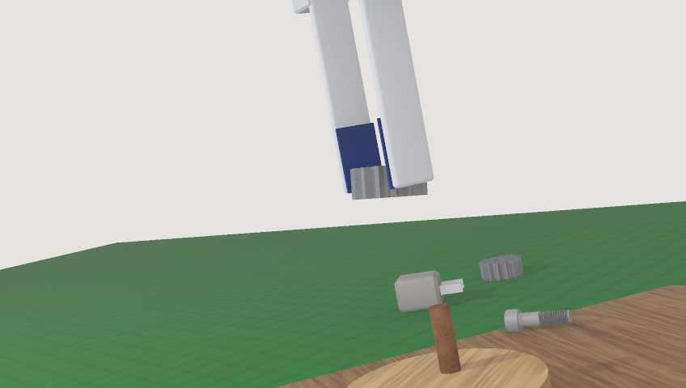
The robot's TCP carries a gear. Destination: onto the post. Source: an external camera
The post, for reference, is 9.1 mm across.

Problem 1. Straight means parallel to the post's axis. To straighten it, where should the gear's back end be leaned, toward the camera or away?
It should be leaned toward the camera.
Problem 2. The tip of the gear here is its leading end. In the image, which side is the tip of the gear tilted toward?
Left
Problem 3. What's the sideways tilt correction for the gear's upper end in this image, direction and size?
Left, 7°
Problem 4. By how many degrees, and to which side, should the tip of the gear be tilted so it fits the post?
7° to the right
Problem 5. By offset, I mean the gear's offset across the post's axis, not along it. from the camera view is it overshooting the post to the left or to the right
to the left
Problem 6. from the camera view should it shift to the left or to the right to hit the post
to the right
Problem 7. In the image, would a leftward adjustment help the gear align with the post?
No
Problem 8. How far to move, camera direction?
4.5 mm away from the camera.
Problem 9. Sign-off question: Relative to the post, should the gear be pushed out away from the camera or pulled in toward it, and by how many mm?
Out away from the camera, 4.5 mm
